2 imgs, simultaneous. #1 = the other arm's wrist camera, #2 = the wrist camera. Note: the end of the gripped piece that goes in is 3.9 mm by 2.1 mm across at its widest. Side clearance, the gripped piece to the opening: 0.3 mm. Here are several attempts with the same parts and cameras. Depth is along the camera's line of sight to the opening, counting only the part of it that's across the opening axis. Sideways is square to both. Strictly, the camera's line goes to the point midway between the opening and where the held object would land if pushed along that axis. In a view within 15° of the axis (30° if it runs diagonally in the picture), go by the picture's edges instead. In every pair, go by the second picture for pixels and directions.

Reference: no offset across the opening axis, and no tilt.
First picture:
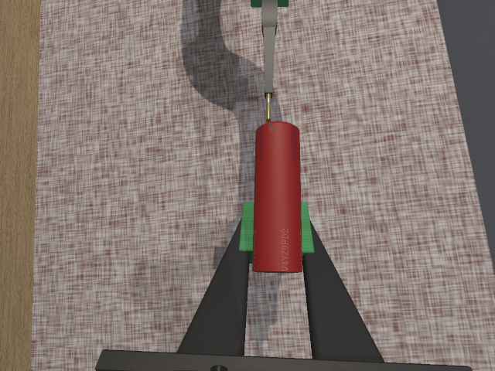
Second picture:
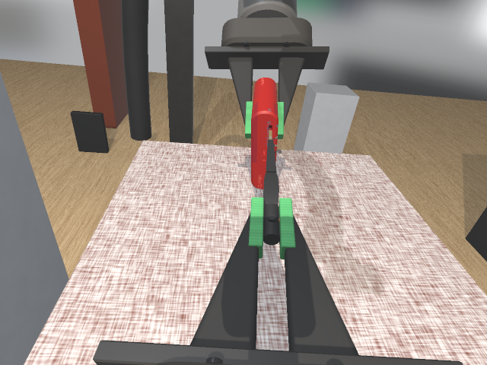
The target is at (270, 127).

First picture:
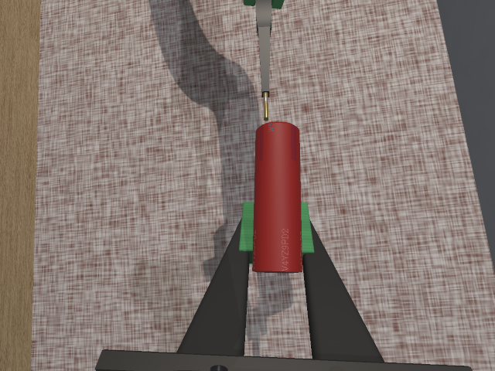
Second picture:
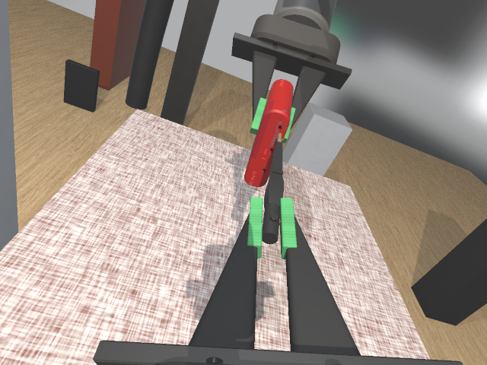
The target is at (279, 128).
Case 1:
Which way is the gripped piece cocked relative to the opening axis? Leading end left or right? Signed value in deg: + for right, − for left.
-1.9
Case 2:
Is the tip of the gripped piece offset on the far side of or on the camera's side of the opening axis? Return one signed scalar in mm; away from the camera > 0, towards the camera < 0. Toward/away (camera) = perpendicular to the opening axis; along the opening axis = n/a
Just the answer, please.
1
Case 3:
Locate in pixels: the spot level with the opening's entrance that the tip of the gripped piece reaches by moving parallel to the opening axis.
(280, 129)

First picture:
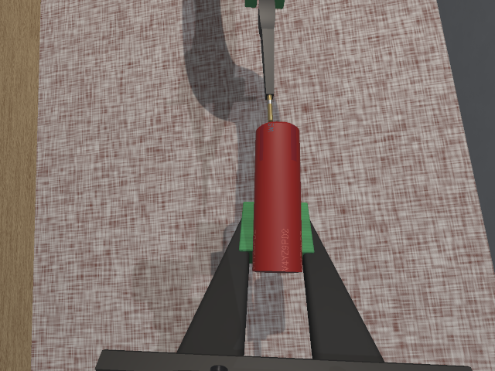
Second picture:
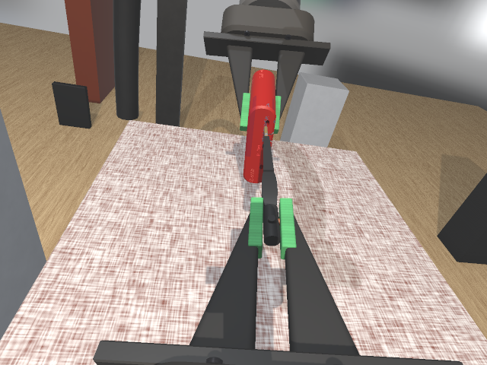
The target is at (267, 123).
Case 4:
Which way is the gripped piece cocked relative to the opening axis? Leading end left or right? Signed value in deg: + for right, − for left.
-2.4
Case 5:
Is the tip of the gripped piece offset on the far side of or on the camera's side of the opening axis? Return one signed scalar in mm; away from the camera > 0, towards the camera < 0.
1
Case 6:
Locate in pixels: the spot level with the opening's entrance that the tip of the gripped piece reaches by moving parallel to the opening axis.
(265, 123)

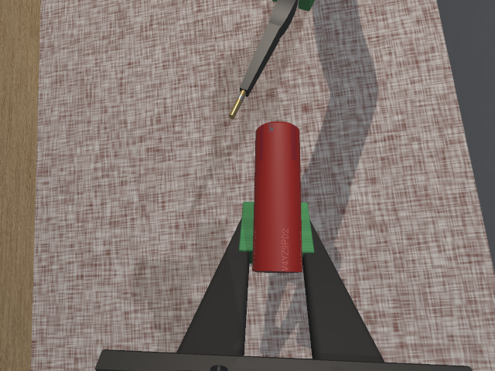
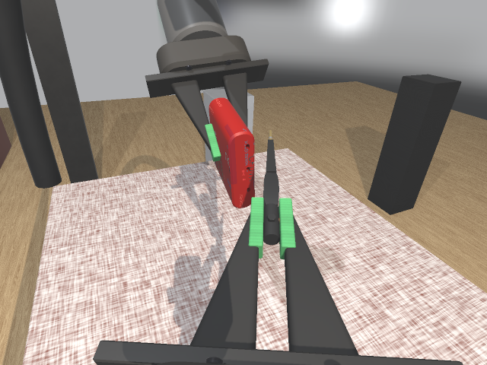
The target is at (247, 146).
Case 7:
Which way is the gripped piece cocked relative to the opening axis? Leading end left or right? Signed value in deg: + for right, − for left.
19.3
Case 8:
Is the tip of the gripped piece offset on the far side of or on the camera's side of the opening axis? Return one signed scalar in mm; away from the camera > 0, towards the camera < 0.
-1
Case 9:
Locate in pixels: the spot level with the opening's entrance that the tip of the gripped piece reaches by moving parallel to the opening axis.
(269, 130)

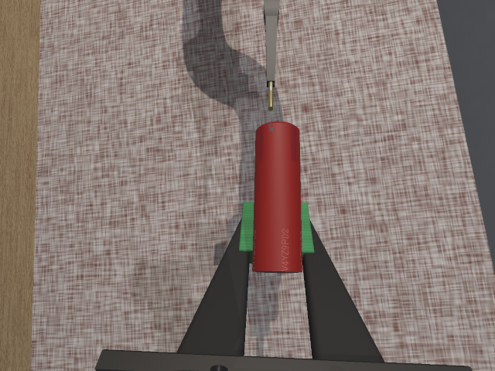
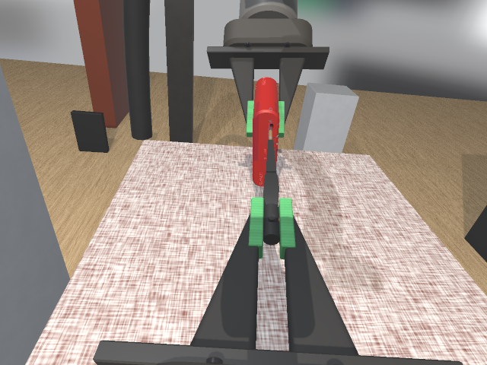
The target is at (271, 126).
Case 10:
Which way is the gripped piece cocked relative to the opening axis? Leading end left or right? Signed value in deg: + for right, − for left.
0.0
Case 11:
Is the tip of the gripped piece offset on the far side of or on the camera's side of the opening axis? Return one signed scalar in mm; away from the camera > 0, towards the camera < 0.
-2
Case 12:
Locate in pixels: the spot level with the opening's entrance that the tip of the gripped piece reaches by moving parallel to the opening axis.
(270, 124)
